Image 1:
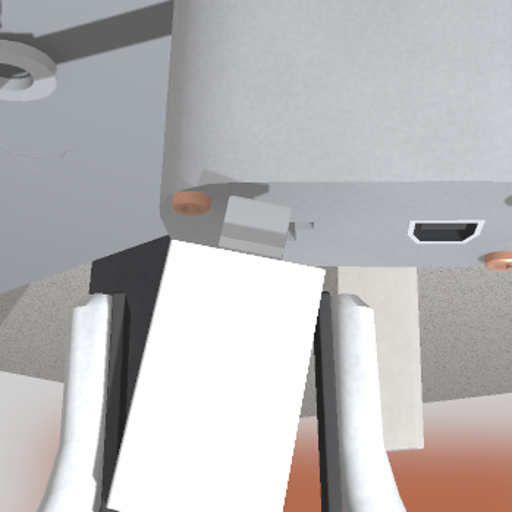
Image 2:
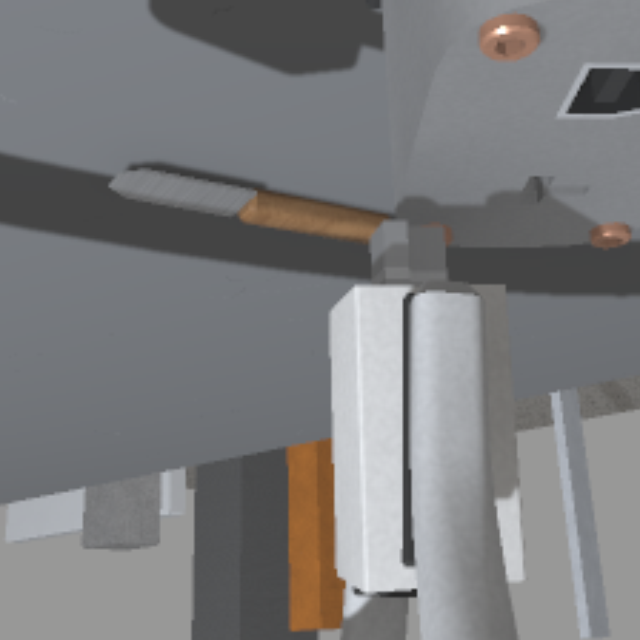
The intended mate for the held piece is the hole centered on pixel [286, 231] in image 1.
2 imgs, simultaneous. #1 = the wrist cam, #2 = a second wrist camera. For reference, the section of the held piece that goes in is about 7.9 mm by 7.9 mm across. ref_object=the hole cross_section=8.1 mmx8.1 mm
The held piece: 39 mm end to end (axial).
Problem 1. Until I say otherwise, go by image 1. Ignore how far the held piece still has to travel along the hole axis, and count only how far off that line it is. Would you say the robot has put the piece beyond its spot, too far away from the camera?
No

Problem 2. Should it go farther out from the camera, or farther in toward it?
Farther out from the camera, 17.4 mm.

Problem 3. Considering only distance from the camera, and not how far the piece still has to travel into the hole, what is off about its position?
It is too close to the camera

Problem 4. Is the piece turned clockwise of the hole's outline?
Yes.

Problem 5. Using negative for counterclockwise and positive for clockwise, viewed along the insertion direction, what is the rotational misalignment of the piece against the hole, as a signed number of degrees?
+5°

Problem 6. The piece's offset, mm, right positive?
-3.6 mm

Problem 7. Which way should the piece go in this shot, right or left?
It should go right.

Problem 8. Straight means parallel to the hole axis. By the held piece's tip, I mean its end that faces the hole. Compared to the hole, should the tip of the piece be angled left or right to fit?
Left.

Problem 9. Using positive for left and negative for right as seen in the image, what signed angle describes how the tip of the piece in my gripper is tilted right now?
-10°

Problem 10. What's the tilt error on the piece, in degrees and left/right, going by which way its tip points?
10° right
